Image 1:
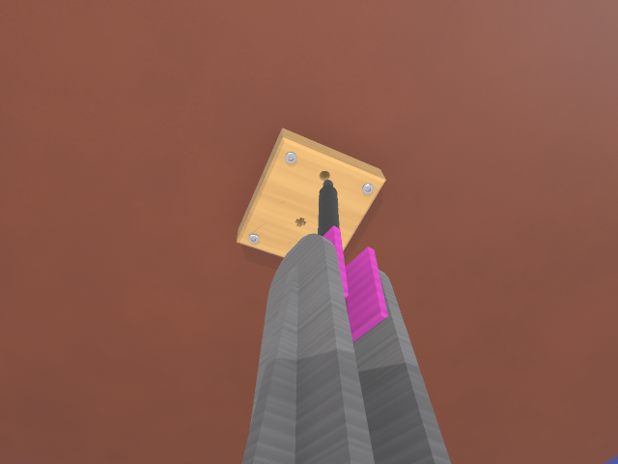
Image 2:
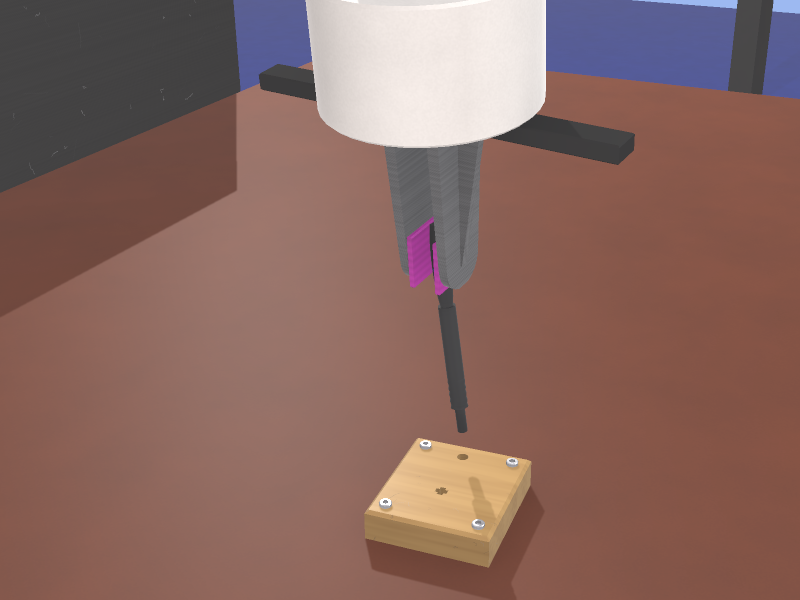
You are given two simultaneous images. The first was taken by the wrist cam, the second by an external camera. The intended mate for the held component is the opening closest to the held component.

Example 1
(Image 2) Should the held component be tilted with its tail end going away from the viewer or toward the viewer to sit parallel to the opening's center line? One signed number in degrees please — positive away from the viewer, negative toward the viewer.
-6
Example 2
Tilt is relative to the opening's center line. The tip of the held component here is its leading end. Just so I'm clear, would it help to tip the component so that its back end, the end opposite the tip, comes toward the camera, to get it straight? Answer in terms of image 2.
Yes
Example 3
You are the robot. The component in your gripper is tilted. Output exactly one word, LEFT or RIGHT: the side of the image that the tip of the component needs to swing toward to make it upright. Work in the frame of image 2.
LEFT
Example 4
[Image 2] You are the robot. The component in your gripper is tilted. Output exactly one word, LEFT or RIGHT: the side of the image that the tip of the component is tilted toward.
RIGHT
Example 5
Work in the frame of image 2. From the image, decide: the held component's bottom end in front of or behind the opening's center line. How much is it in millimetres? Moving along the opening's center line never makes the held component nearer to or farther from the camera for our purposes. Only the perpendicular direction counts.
Behind, 1.3 mm
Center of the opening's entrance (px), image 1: (324, 175)
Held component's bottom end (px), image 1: (328, 184)
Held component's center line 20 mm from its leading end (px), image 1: (328, 206)
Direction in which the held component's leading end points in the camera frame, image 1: [0.04, -0.44, 0.90]
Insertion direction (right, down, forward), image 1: [-0.08, -0.54, 0.84]
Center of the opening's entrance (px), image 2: (462, 456)
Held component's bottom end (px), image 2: (462, 430)
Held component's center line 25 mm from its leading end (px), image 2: (454, 366)
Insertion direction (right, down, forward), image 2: [0.02, 0.90, 0.44]
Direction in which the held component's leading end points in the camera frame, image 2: [0.13, 0.93, 0.34]
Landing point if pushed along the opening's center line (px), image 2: (462, 454)
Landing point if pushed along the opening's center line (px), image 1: (324, 172)
